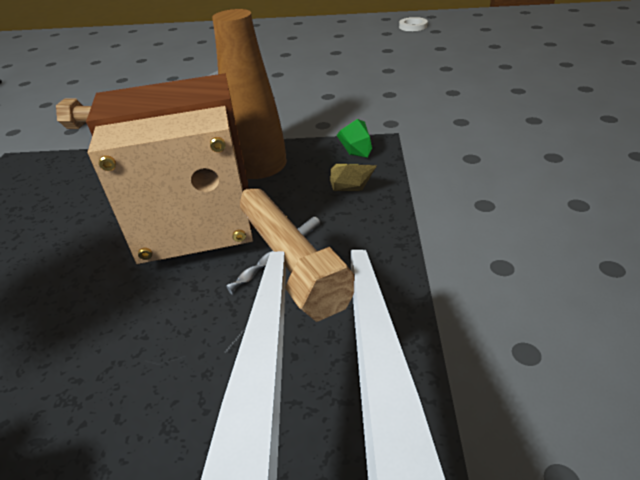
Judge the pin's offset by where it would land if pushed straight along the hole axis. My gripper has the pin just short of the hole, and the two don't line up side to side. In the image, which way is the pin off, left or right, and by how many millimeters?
Right, 16.0 mm
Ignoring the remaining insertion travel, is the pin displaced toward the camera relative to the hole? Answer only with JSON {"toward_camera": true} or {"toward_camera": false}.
{"toward_camera": true}
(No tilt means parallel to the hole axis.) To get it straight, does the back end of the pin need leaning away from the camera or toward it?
Away from the camera
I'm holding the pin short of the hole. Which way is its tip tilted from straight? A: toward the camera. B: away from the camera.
B
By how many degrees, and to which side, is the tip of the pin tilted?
17° to the left
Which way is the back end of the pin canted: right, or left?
It's canted right.
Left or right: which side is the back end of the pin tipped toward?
Right
